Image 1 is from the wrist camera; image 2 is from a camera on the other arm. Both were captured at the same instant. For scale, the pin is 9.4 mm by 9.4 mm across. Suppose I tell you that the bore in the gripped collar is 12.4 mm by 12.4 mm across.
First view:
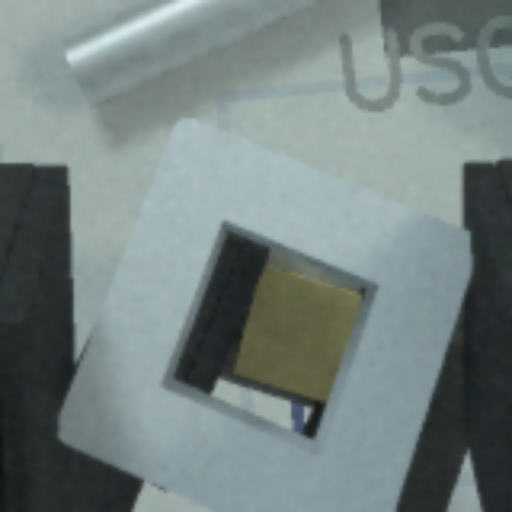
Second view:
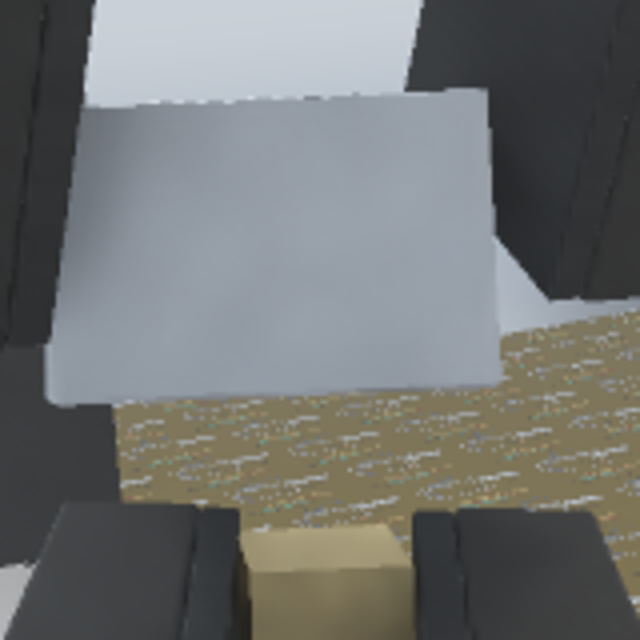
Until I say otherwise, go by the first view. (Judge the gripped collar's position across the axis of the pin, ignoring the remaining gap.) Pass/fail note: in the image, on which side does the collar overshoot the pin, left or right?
Left

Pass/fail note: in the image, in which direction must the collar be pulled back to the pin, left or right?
Right

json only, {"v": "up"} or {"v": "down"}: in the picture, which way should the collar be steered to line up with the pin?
{"v": "down"}

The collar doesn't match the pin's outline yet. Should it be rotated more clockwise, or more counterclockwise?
It should be rotated more counterclockwise.

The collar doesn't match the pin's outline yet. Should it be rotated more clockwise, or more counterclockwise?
It should be rotated more counterclockwise.

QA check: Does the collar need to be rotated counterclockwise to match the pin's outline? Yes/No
Yes

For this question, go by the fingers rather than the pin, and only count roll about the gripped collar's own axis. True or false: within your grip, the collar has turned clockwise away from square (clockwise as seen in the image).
True

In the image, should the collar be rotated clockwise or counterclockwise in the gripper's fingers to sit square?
counterclockwise

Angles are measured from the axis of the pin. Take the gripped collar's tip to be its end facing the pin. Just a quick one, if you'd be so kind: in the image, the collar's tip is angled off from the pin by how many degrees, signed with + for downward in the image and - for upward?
+2°

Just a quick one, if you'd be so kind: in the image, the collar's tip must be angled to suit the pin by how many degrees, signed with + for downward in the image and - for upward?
-2°

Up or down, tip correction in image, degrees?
Up 2°
